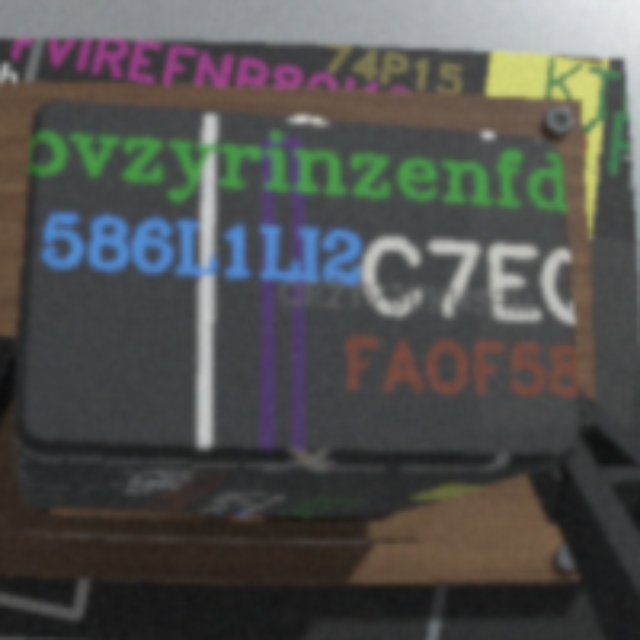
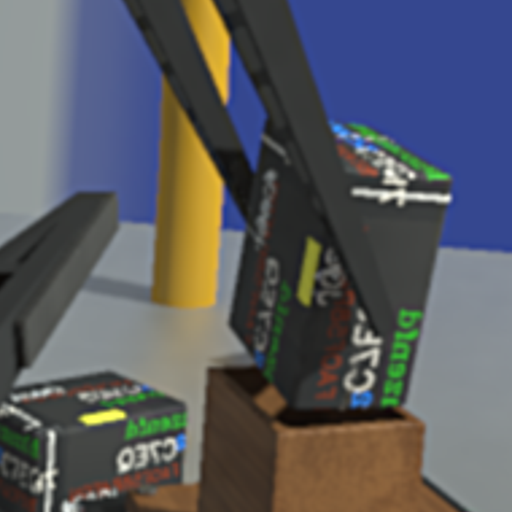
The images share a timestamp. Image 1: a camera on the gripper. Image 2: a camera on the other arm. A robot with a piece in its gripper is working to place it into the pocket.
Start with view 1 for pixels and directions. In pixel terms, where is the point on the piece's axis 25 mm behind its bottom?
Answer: (245, 359)
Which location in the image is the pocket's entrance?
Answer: (215, 402)
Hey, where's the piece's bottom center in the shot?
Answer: (214, 395)
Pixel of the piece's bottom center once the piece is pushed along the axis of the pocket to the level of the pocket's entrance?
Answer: (215, 401)
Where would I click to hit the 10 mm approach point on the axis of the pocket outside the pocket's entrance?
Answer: (214, 393)
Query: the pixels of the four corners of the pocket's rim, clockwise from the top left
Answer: (37, 282), (400, 291), (400, 522), (26, 512)
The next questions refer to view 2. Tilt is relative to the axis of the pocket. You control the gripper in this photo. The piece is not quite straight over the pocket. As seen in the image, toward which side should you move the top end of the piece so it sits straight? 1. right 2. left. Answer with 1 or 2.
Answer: 2
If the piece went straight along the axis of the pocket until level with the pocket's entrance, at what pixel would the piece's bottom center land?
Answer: (310, 392)
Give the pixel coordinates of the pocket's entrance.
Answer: (310, 392)
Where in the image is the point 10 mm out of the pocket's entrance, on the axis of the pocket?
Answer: (313, 355)
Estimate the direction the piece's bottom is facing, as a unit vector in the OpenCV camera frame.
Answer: [-0.19, 0.97, 0.16]
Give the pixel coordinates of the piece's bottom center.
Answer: (312, 365)
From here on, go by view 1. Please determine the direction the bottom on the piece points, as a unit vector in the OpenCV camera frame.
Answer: [-0.19, 0.29, 0.94]
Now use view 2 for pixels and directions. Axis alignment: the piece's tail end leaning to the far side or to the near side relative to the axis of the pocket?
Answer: near side
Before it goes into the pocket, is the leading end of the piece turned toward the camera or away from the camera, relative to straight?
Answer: away
